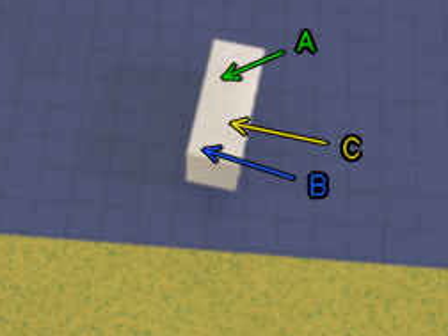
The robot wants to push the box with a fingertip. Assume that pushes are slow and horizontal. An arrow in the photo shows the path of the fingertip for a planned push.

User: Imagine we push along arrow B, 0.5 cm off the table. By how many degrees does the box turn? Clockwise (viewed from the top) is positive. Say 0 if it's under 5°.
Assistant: 32
